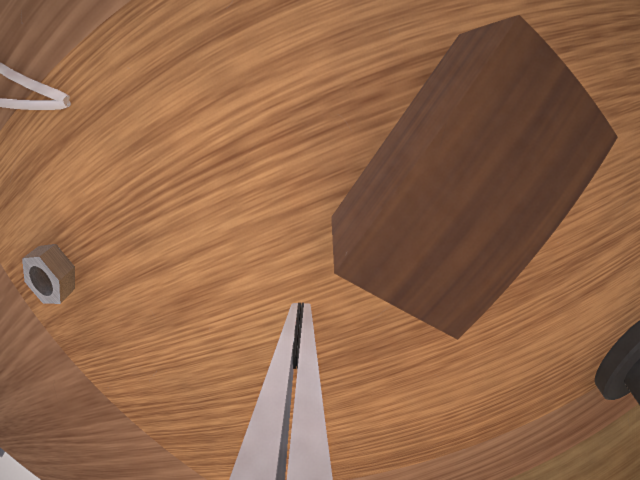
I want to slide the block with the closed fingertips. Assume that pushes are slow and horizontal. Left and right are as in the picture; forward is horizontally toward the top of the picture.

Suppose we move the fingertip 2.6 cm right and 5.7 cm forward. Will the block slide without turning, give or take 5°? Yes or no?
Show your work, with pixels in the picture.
The push goes from [301, 308] to [362, 195].
In the picture, it goes mostly up.
The center of mass is at [468, 177]. Projected to the push's height, it's at [454, 167].
The push's line passes left of the center of mass.
Pushing up, left of the center of mass, turns it clockwise.
Answer: No

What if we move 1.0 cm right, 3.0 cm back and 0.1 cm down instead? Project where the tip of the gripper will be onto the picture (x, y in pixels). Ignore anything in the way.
[321, 350]

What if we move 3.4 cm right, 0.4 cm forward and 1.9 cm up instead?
[376, 326]
